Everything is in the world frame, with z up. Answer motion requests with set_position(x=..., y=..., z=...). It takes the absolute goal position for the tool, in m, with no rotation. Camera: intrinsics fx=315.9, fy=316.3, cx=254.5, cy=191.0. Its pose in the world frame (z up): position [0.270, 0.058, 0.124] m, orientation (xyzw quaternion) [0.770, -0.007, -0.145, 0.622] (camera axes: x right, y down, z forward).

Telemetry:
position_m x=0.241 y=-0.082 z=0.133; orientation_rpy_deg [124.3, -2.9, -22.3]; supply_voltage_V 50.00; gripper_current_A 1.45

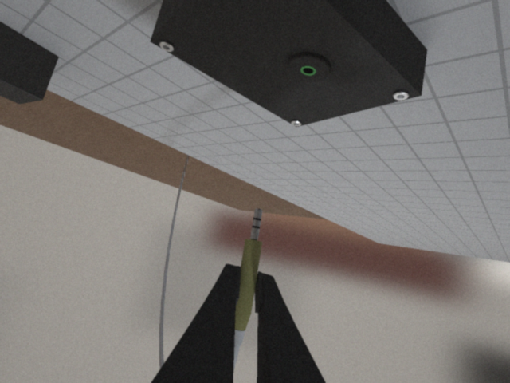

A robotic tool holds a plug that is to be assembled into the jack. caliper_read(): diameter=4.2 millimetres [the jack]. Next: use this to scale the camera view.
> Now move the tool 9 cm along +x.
set_position(x=0.331, y=-0.082, z=0.133)
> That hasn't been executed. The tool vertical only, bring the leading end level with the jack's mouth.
set_position(x=0.241, y=-0.082, z=0.080)
